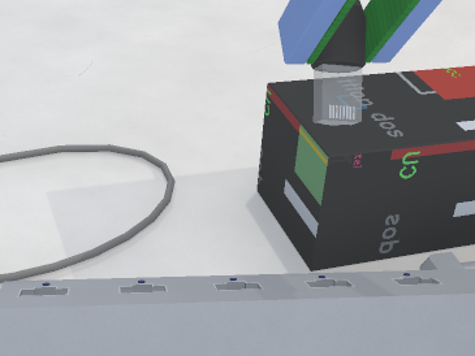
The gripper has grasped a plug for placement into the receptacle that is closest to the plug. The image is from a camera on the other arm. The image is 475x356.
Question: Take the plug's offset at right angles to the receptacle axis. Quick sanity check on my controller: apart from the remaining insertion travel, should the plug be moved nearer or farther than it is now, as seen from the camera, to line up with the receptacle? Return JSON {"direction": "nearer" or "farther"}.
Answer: {"direction": "nearer"}
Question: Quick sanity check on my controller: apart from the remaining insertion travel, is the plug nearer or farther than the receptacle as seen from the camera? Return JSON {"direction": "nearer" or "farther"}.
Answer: {"direction": "farther"}
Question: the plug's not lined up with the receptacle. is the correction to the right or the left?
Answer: to the left
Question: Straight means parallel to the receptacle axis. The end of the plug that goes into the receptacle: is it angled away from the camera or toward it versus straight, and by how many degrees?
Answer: Toward the camera, 11°
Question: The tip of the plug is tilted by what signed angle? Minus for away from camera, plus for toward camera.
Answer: +11°
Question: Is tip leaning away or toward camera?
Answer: toward
